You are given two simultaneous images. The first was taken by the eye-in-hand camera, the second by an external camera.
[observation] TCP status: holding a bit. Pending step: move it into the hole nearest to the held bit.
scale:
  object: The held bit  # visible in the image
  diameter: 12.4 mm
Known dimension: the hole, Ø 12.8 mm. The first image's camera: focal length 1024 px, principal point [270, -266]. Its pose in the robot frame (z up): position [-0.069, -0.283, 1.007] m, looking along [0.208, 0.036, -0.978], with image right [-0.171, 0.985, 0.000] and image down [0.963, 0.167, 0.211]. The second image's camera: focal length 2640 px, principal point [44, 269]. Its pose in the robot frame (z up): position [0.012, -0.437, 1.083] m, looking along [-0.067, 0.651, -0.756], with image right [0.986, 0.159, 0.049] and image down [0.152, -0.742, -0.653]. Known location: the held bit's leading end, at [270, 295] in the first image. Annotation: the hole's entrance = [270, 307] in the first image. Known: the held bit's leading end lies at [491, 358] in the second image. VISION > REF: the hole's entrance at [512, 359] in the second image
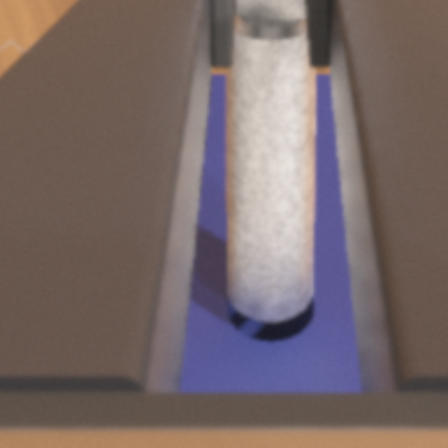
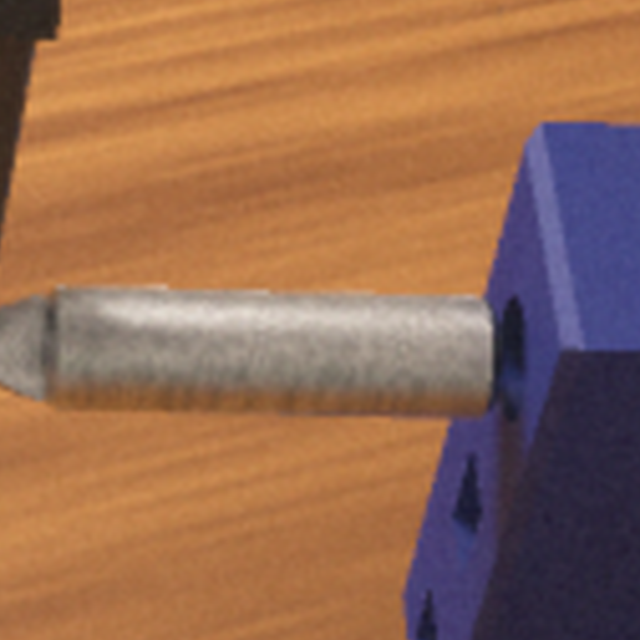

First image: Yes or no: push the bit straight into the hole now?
Yes. It's lined up and straight, so guide it straight in.
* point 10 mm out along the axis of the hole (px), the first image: [270, 247]
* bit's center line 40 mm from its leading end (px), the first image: [270, 43]
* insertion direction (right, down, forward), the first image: [0.00, 0.98, 0.21]
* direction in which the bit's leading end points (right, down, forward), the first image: [0.00, 0.98, 0.21]
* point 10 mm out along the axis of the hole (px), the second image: [413, 356]
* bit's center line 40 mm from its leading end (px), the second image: [93, 348]
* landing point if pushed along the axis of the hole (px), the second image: [512, 358]
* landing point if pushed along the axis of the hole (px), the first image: [270, 308]
